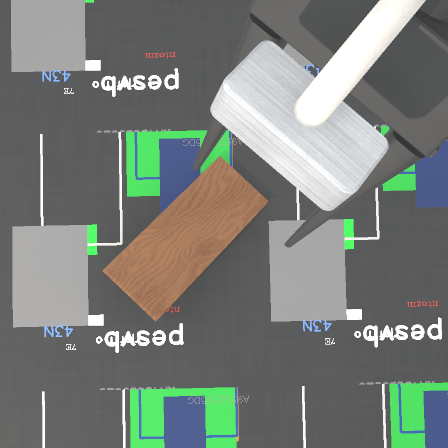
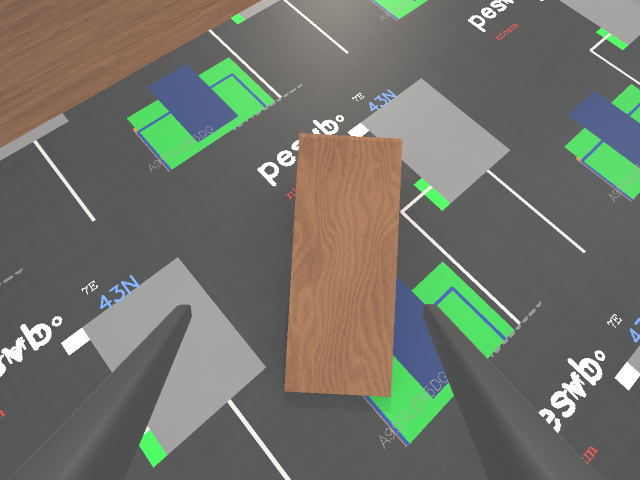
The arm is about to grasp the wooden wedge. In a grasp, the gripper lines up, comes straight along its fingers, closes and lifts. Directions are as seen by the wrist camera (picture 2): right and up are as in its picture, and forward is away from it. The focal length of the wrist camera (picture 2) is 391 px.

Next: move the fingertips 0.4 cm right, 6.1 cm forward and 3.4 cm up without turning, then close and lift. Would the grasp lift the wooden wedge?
No
